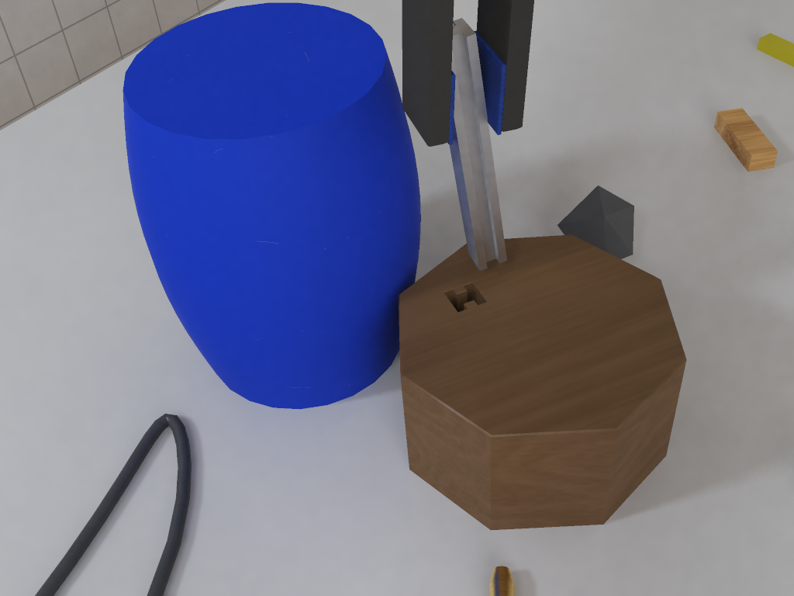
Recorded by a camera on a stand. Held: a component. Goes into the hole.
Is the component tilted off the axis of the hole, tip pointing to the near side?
no

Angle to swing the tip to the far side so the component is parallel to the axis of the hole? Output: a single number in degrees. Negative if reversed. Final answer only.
-2

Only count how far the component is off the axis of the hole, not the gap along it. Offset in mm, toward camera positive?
-13.5 mm

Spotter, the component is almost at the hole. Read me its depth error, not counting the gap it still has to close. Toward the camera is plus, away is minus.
-13.5 mm

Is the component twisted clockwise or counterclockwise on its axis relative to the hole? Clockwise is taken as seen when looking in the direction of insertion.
clockwise

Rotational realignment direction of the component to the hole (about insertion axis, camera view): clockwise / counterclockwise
counterclockwise

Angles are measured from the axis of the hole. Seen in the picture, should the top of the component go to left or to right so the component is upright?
right

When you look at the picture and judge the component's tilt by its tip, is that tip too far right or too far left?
The tip is too far right.

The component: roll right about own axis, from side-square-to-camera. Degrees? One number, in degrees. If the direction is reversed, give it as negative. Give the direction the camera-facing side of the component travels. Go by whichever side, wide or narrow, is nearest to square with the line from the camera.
17

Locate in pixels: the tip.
(487,256)

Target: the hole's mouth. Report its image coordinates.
(465,296)

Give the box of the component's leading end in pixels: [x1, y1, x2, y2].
[469, 243, 505, 270]

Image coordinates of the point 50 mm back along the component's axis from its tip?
(468,138)

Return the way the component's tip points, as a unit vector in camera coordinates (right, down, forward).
[0.18, 0.68, 0.71]

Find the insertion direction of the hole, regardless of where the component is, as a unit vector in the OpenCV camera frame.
[0.07, 0.72, 0.69]

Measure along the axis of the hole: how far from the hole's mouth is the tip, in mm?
5.8 mm

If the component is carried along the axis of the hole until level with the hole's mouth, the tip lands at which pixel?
(487,269)

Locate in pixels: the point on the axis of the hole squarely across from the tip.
(465,284)
